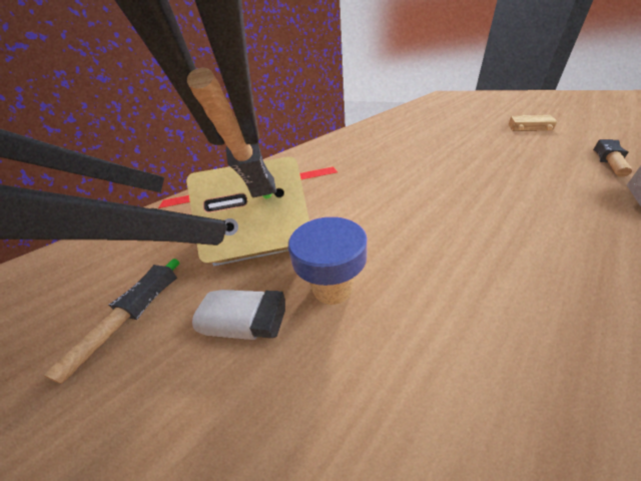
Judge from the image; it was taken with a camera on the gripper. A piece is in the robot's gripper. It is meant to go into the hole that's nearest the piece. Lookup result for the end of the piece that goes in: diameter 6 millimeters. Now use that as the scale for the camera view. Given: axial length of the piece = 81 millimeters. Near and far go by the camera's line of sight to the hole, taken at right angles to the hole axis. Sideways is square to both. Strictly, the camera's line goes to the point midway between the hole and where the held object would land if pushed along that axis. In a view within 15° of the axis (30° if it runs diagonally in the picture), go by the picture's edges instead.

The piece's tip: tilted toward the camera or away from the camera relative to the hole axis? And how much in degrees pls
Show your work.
If it were straight, the piece would be seen about 19° from end-on
It's seen about 30° from end-on
Its rear end leans 30 - 19 = 11° away from the camera, so its tip points toward the camera
Answer: Toward, 11 deg

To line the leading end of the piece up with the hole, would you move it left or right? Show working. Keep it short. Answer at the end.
Tip at (267, 194), hole at (279, 192)
Gap along the axis ≈ 3.7 mm
Pushed straight in, it lands at (268, 196)
Its miss has a component of 11.6 px left
Scale that way ≈ 1.54 px/mm
Offset = 11.6 / 1.54 = 7.5 mm
Answer: Right

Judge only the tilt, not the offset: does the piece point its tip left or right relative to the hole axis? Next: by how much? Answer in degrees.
Right, 1 deg

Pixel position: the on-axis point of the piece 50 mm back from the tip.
(237, 143)

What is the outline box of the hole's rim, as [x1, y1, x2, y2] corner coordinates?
[274, 187, 284, 198]

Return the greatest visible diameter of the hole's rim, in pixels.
11 px

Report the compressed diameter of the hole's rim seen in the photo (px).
10 px

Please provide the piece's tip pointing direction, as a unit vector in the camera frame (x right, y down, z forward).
[0.04, 0.26, 0.96]

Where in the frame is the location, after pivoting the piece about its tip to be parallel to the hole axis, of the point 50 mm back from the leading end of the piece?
(248, 160)

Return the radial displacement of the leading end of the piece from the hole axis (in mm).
7.6 mm
